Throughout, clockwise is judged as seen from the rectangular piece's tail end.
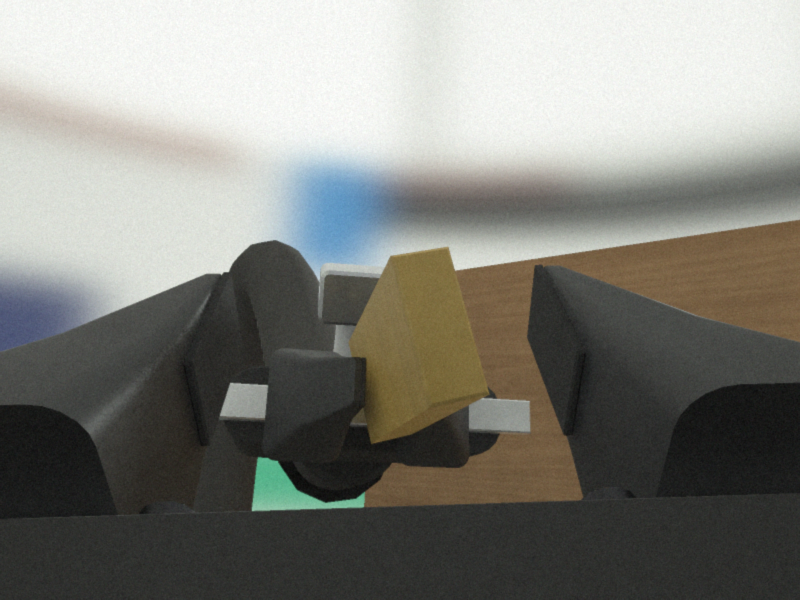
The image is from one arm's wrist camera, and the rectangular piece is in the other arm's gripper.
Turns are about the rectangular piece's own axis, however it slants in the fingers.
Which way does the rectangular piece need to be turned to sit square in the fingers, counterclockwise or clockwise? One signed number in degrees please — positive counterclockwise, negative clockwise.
15

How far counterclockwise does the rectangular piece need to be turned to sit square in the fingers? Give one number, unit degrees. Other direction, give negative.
15
